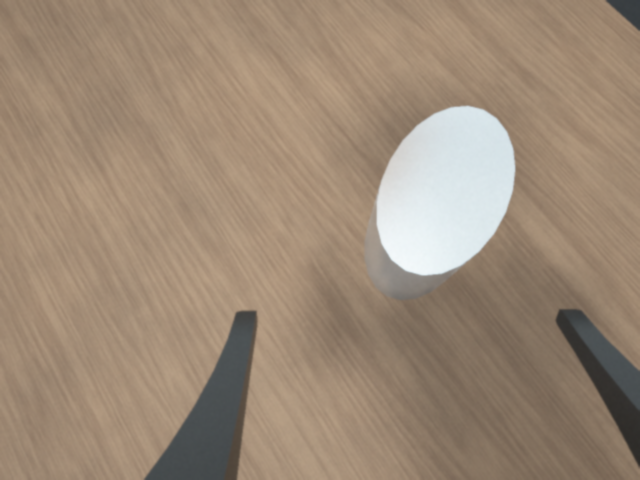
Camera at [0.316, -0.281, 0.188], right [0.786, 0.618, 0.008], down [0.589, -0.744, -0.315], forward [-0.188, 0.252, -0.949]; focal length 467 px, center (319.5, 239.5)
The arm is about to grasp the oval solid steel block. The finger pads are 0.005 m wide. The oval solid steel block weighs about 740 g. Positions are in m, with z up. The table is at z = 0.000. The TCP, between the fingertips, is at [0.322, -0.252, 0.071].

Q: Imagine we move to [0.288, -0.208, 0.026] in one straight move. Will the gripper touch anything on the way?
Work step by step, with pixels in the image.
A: Path of the gripper's tip: [407, 315] to [377, 188]
Height above the table: 0.071 m to 0.026 m
After 0.046 m, a finger hits the oval solid steel block at [498, 223].
Answer: Yes

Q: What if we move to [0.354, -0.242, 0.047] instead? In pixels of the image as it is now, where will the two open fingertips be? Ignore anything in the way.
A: [372, 370] and [628, 368]

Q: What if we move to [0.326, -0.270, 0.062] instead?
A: [228, 385] and [518, 383]

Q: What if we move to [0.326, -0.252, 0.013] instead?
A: [285, 349] and [489, 348]

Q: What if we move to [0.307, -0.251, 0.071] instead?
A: [215, 278] and [508, 276]
